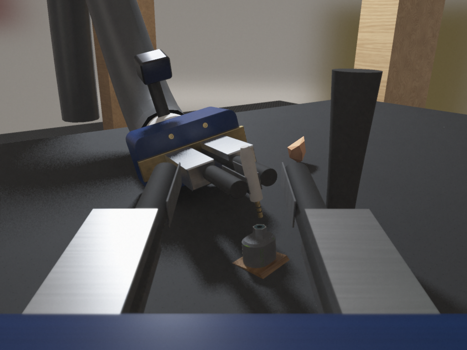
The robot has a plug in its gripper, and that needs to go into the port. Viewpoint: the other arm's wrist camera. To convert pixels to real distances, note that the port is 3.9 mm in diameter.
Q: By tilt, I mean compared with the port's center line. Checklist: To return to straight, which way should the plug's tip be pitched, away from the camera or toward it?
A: The tip should be pitched 5° toward the camera.
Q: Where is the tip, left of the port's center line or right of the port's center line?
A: Right
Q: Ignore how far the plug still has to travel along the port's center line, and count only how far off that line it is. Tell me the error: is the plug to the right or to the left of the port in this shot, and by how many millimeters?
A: To the right, 1.2 millimeters
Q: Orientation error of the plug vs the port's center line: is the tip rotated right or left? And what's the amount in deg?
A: Right, 9 degrees
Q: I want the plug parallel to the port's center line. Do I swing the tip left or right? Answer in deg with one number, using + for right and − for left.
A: -9
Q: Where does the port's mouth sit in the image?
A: (259, 226)
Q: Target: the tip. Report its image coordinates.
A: (260, 217)
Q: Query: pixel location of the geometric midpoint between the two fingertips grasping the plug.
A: (254, 183)
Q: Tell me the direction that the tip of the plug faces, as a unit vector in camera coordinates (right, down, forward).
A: [0.23, 0.91, 0.34]
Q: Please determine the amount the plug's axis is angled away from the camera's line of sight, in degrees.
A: 63 degrees
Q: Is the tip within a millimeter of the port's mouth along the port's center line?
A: No
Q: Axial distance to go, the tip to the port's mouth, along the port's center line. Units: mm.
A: 8.3 mm
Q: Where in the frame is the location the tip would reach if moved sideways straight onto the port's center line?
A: (259, 215)
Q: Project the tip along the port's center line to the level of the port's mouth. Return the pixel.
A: (261, 228)
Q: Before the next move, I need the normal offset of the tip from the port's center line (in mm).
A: 3.0 mm
